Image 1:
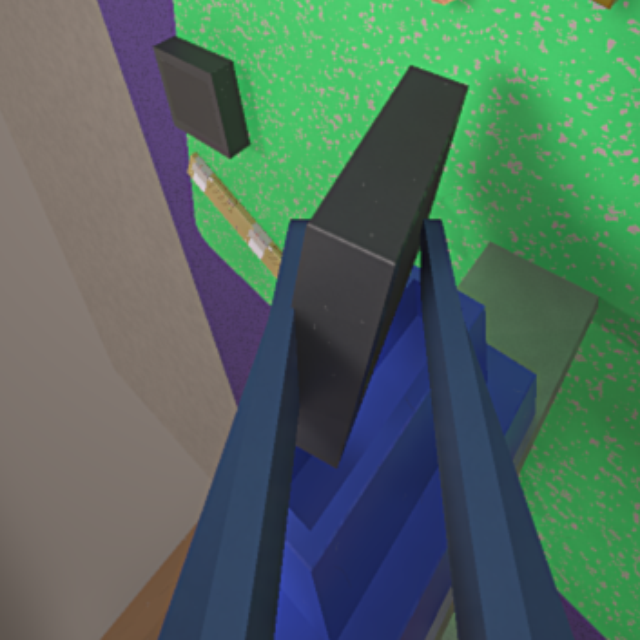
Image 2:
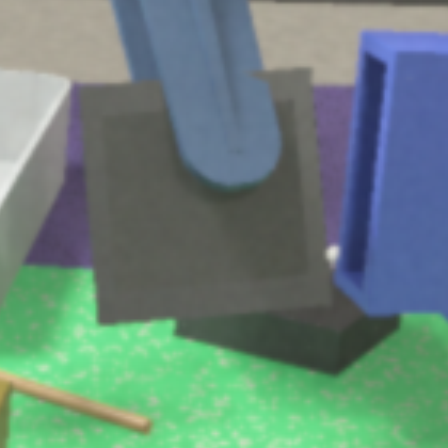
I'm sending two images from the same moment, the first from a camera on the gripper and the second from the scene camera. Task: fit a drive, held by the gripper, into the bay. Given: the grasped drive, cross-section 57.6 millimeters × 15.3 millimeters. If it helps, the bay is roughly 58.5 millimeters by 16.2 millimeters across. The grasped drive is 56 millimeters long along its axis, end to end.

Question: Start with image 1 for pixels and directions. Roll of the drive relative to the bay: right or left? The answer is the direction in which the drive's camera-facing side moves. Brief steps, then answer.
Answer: Across its leading end, its midline runs from [327, 311] to [385, 340]
Matched to the bay, that would run from [333, 303] to [380, 348]
So it's rolled about 18° right
Final answer: right
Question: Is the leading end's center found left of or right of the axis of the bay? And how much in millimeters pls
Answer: 1.5 mm left
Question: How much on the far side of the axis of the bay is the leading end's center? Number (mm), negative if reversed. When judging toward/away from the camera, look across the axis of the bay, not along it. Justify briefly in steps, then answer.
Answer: Image 1: leading end at [356, 325], bay at [371, 382]
Image 2: leading end at [319, 185], bay at [363, 170]
Let g be the gap along the axis, d the offset away from image 1's camera, and s the offset to the right in image 1
s ≈ -1.5 mm
In image 1 it looks 11.6 mm out along the axis: 0.54 g + 0.84 d + 0.01 s = 11.6
In image 2 it looks 10.8 mm out along the axis: 0.93 g - 0.2 d + 0.31 s = 10.8
Solving: g = 13.3 mm, d = 5.3 mm
Final answer: 5.3
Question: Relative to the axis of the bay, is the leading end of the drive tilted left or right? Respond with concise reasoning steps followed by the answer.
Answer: Leading end at [356, 325]
50 mm back along its center line: [398, 165]
If it were straight, that would be at [330, 160]
The difference has a component of 65.9 px right
At about 4.86 px/mm, that's 65.9 / 4.86 = 13.6 mm
Its rear end leans asin(13.6 / 50) = 16° that way, so its leading end points left
Final answer: left
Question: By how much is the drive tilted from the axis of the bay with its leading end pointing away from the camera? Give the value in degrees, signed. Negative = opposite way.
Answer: 3
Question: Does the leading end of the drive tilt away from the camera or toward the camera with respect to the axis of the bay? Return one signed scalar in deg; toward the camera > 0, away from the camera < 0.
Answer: -3
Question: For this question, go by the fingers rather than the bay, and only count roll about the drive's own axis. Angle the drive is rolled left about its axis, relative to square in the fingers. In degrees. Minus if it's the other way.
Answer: 21
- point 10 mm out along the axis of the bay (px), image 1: [367, 354]
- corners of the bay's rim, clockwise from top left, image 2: [364, 49], [387, 63], [362, 293], [340, 272]
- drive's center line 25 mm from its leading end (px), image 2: [217, 194]
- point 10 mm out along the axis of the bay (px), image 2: [325, 170]
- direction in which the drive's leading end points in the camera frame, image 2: [0.99, -0.08, 0.09]
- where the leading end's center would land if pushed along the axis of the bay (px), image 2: [369, 185]
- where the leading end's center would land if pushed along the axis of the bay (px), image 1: [361, 361]
